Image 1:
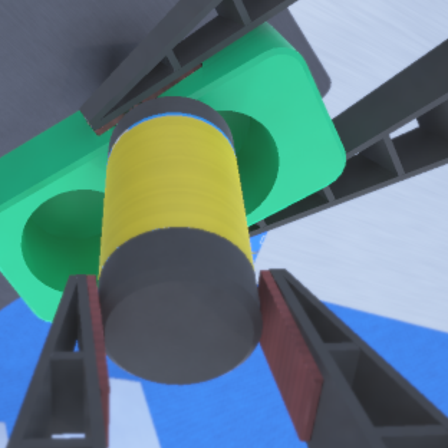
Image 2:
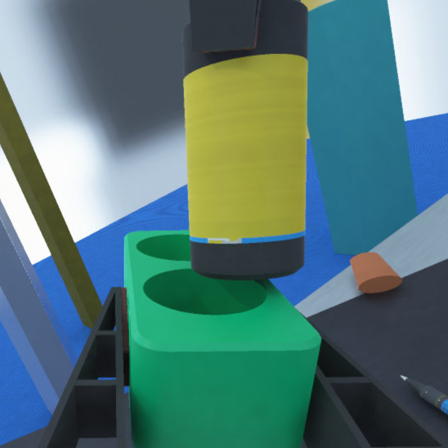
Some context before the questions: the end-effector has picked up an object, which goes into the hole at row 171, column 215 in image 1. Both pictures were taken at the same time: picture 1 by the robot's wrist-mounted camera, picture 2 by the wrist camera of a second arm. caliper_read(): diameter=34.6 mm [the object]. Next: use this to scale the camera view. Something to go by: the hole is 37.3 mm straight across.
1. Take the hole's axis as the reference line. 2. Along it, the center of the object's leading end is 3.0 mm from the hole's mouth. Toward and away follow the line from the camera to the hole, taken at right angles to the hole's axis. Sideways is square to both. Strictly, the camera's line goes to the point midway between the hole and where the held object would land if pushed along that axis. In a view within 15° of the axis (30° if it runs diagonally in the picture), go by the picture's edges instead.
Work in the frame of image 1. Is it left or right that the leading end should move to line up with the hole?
Right
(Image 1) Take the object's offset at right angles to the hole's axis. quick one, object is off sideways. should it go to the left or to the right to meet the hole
to the right
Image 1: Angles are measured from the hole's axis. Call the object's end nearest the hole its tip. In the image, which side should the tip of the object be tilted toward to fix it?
Left
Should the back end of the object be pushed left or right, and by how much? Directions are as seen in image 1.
Right, 10°
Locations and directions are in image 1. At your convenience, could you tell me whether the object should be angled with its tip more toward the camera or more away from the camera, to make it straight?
Away
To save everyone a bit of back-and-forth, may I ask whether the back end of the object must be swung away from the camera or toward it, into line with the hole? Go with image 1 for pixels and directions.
Toward
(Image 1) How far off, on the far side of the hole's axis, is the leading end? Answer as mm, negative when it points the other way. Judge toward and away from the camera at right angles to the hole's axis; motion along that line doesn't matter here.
-14
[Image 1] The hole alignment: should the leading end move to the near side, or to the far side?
Far side
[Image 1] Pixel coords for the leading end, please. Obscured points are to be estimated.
[170, 148]
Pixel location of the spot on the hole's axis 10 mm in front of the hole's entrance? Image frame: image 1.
[222, 186]
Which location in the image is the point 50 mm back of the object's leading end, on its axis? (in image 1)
[175, 262]
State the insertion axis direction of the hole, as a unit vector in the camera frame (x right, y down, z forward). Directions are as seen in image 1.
[-0.03, -0.53, 0.84]
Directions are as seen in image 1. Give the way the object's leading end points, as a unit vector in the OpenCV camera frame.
[0.09, -0.65, 0.76]
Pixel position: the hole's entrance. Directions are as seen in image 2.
[203, 288]
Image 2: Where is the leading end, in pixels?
[245, 270]
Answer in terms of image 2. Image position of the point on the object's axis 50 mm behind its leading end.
[243, 106]
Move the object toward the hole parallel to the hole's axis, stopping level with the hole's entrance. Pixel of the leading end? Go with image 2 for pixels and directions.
[244, 279]
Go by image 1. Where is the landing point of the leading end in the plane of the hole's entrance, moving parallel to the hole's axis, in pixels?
[168, 144]
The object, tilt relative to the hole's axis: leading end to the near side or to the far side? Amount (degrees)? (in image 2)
Near side, 9°
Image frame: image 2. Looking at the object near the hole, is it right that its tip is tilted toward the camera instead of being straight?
Yes
